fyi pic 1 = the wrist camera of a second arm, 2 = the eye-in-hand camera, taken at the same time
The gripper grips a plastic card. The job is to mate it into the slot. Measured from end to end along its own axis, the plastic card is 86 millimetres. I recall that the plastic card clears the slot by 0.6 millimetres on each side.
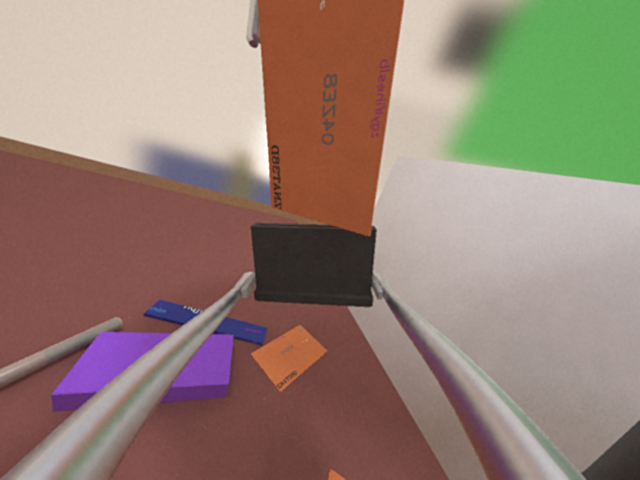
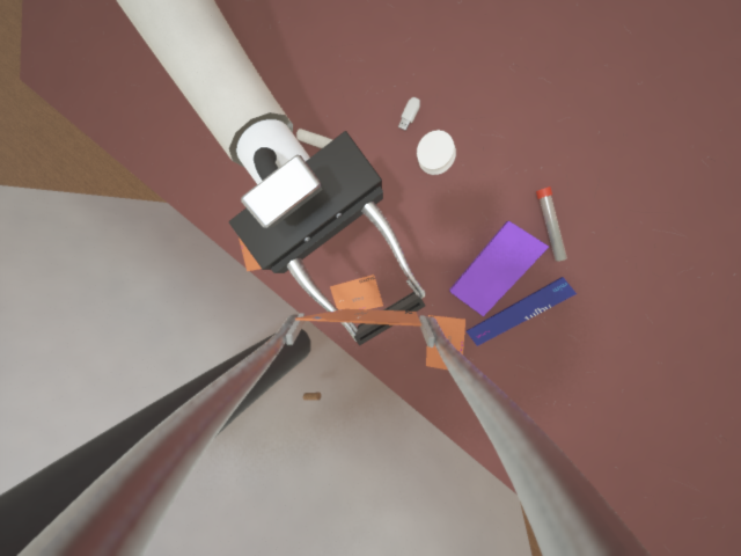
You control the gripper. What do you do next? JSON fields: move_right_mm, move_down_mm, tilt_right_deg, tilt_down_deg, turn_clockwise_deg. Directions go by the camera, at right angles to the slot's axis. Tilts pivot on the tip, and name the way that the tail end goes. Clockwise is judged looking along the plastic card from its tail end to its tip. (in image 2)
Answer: {"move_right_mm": 7.4, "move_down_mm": 9.4, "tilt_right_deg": 6, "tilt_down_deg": 5, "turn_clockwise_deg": -33}
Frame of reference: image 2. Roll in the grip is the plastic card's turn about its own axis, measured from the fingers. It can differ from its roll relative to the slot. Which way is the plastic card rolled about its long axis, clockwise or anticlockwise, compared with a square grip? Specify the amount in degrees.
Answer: Clockwise, 1°
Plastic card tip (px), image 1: (313, 219)
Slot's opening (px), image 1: (313, 226)
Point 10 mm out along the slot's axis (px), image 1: (313, 206)
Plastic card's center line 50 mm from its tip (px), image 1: (315, 79)
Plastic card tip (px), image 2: (380, 310)
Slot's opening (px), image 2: (389, 321)
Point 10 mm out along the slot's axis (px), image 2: (389, 324)
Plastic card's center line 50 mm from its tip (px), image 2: (369, 315)
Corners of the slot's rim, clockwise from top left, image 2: (359, 338), (418, 302), (420, 304), (360, 340)
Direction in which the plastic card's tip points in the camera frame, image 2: [0.16, 0.08, 0.98]
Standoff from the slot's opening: 5.9 mm
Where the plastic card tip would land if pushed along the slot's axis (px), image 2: (380, 309)
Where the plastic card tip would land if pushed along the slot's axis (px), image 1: (313, 232)
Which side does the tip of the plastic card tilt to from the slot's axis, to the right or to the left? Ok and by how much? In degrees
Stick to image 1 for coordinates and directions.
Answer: Left, 1°
